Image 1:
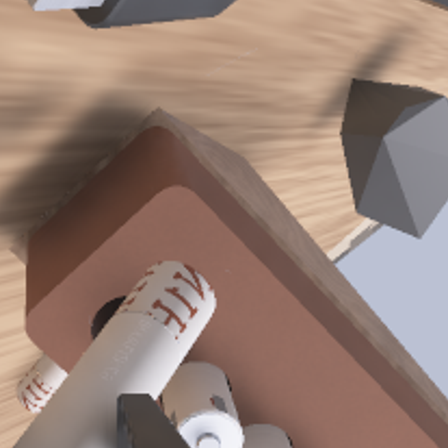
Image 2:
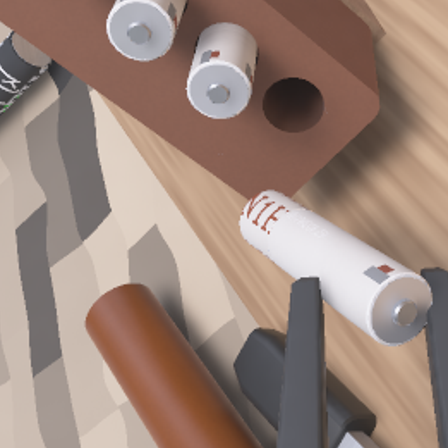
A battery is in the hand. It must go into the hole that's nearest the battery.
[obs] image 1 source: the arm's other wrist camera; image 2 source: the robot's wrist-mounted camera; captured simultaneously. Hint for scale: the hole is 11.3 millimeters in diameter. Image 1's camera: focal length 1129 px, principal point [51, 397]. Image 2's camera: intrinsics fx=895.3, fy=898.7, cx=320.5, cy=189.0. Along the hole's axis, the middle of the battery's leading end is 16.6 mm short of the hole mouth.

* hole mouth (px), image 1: [128, 330]
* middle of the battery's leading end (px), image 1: [179, 292]
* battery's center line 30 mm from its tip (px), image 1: [78, 434]
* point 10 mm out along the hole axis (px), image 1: [132, 359]
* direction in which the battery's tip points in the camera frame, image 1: [0.47, -0.61, 0.64]
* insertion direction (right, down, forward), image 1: [-0.01, -0.48, 0.88]
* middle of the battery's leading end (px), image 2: [266, 219]
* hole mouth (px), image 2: [293, 105]
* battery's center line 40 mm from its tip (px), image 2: [386, 300]
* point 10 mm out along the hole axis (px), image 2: [292, 132]
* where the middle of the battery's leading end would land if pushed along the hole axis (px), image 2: [270, 168]
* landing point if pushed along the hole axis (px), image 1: [167, 247]
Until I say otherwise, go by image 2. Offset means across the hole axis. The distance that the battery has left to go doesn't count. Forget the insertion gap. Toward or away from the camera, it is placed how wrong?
Too far away from the camera
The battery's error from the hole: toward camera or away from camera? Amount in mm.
Away from camera, 13.9 mm.
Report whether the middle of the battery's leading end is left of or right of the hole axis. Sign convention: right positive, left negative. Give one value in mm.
-3.4
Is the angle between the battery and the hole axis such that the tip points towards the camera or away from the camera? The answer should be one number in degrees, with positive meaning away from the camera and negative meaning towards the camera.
19.2
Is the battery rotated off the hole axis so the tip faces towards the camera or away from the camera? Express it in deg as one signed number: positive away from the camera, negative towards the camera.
19.2
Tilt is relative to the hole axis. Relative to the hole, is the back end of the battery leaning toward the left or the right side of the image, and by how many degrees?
Toward the right side, 25.9 degrees
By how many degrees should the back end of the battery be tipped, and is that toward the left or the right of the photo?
25.9°, toward the left.
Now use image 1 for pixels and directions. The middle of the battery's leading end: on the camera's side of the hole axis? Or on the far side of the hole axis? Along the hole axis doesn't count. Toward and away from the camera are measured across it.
camera's side
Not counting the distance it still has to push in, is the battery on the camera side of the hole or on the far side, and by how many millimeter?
On the camera side, 11.7 mm.
